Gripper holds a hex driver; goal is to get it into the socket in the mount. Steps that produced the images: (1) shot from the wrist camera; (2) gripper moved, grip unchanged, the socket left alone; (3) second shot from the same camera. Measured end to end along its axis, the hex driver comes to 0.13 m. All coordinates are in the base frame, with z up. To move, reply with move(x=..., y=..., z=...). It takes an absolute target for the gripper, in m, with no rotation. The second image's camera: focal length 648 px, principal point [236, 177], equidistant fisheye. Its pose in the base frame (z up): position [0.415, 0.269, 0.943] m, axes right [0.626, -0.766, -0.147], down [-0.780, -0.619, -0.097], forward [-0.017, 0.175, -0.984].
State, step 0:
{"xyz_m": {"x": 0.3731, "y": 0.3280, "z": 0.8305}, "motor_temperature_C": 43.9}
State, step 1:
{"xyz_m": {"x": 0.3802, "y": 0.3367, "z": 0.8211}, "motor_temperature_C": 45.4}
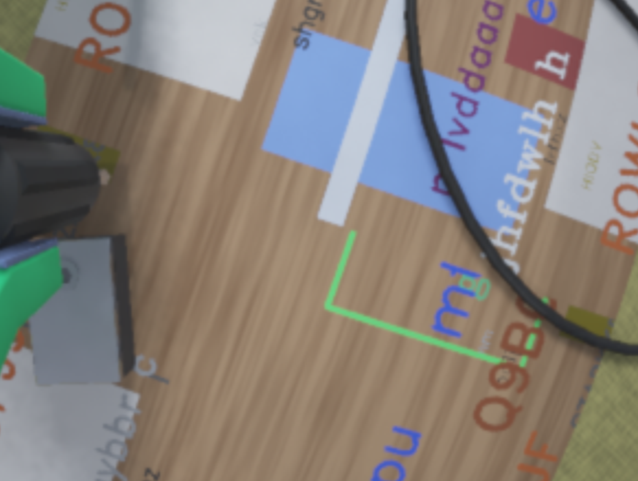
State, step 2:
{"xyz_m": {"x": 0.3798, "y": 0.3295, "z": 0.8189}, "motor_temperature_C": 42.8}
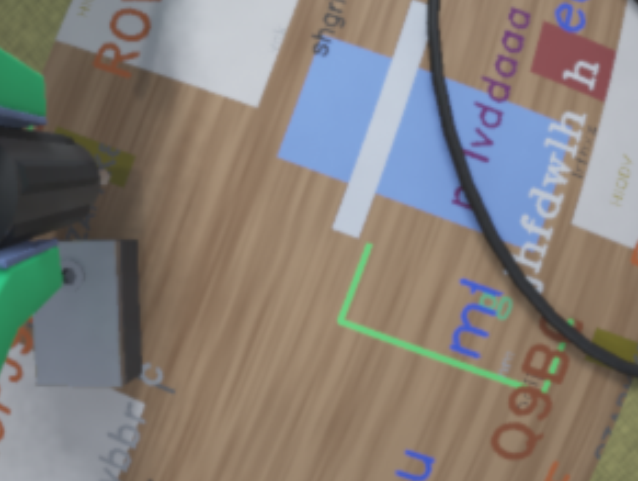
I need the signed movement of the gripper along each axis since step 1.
{"x": -0.0004, "y": -0.0072, "z": -0.0022}
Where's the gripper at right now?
{"x": 0.3798, "y": 0.3295, "z": 0.8189}
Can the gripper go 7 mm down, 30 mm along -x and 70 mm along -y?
move(x=0.3498, y=0.2595, z=0.8119)
